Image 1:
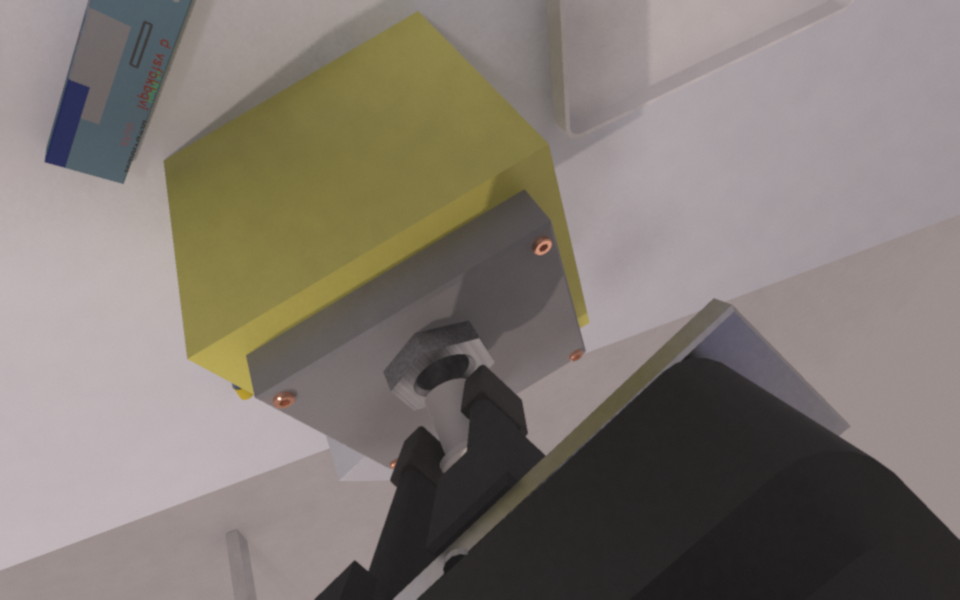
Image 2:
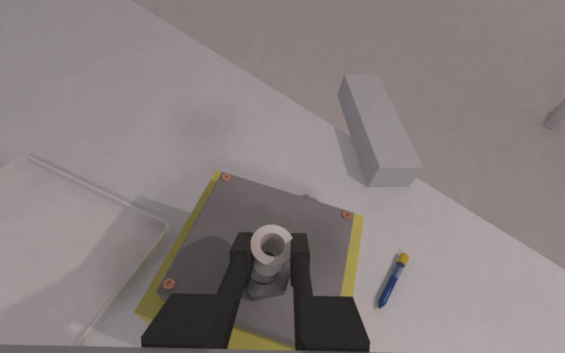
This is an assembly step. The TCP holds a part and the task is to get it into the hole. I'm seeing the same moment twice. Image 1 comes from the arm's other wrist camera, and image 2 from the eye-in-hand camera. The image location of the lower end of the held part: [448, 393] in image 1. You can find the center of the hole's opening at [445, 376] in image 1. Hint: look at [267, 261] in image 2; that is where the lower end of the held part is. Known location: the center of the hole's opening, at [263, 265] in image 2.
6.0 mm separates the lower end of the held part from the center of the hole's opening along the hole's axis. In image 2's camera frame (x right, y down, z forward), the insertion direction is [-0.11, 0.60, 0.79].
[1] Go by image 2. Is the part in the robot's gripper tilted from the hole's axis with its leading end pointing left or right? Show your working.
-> Leading end at [267, 261]
20 mm back along its center line: [271, 246]
If it were straight, that would be at [270, 246]
The difference has a component of 1.3 px right
At about 1.99 px/mm, that's 1.3 / 1.99 = 0.7 mm
Its rear end leans asin(0.7 / 20) = 2° that way, so its leading end points left
Answer: Left
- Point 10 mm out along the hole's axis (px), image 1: [457, 400]
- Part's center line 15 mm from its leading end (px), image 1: [466, 434]
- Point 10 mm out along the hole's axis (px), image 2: [264, 258]
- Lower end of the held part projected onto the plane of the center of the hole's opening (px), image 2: [266, 265]
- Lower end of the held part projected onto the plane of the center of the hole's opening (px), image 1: [441, 379]
